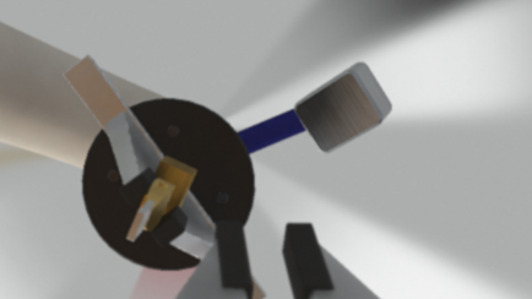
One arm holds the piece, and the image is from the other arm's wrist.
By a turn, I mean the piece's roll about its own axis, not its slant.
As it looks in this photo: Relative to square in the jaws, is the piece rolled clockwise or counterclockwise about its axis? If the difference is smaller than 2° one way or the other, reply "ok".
counterclockwise
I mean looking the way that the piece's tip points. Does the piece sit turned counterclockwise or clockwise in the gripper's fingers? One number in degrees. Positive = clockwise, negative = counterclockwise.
29
